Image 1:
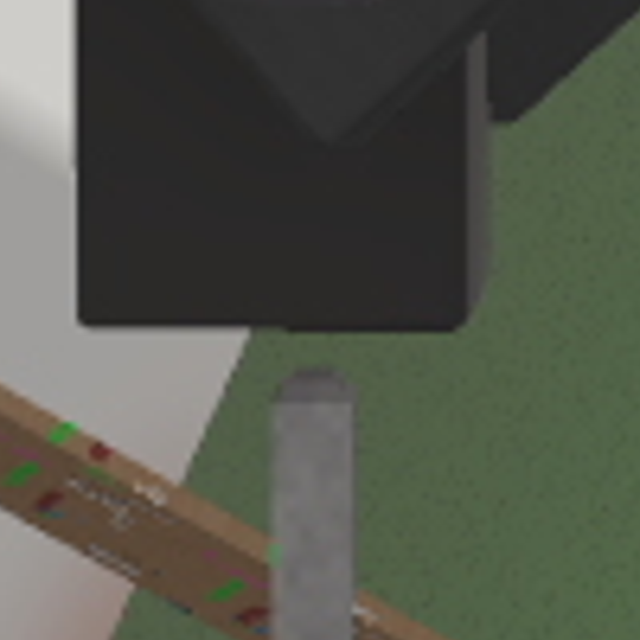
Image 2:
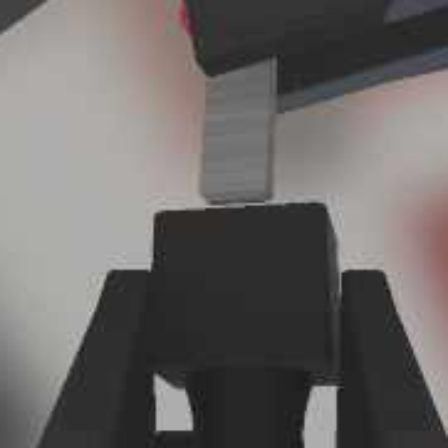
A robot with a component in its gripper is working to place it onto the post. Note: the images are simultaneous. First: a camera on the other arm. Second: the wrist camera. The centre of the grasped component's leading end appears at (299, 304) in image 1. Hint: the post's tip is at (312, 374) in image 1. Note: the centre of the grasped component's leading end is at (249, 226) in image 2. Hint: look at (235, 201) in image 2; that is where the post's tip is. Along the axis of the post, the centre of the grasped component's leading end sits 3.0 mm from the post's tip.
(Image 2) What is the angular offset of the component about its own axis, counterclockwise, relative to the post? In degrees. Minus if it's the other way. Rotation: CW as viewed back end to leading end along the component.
-6

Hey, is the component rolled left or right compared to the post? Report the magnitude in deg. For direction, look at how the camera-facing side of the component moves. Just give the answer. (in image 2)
6° right

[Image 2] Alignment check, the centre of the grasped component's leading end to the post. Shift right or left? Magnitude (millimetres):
1.8 mm left

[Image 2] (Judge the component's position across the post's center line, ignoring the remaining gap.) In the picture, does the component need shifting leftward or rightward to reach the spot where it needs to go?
It needs shifting leftward.
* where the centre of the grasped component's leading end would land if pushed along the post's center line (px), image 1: (299, 377)
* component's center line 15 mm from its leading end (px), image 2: (248, 352)

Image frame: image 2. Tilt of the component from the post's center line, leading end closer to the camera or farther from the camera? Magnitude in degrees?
0°
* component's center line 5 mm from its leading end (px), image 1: (298, 183)
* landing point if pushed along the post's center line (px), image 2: (250, 202)

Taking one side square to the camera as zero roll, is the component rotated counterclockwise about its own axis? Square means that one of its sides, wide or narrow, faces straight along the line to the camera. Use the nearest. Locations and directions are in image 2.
yes

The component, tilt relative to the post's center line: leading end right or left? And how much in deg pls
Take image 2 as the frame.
2° left
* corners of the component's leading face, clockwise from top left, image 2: (151, 210), (325, 200), (338, 240), (182, 248)
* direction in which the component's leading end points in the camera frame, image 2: [0.01, -0.89, 0.45]

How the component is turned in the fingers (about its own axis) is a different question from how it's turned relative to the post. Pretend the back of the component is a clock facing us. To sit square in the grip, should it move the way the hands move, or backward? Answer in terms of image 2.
It should move the way the hands move, 10°.

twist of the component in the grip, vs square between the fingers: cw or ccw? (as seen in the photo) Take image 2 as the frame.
ccw
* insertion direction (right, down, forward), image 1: [0.00, 1.00, 0.02]

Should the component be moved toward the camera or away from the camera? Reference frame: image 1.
away from the camera
